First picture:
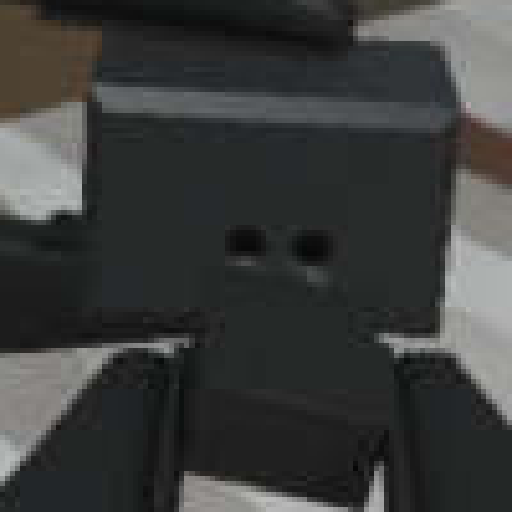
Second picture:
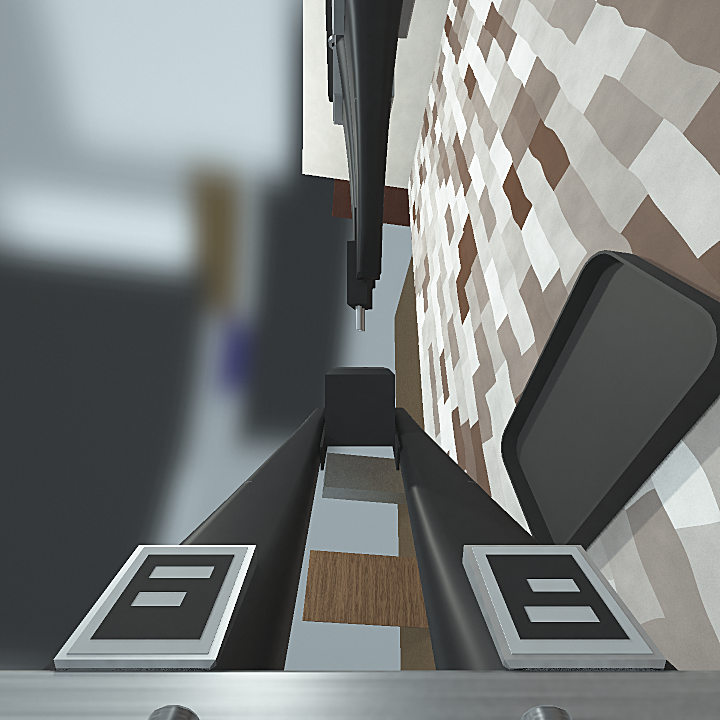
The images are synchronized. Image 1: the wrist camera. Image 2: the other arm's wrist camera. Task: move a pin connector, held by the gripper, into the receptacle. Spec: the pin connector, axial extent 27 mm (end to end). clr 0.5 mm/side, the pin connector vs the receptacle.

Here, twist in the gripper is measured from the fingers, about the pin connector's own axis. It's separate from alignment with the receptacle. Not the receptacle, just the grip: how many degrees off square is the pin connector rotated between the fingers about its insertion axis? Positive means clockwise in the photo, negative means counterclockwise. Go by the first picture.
14.3°
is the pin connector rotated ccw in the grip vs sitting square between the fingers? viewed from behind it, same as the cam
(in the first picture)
no
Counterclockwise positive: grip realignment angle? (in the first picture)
+14.3°
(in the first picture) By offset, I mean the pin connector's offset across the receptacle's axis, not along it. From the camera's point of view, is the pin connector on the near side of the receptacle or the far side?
The near side.
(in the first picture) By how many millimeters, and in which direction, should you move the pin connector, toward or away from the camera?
2.2 mm away from the camera
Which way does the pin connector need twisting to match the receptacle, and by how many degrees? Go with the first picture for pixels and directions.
Counterclockwise, 10.7°
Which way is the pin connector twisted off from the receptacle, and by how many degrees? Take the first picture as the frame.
Clockwise, 10.7°
